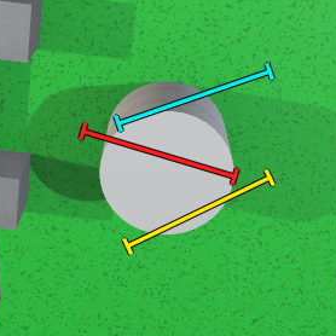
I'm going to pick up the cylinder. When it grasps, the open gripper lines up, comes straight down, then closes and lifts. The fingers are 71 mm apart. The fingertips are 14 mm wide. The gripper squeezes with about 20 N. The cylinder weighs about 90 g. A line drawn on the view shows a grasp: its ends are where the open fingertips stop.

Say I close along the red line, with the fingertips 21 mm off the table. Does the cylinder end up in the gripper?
Yes
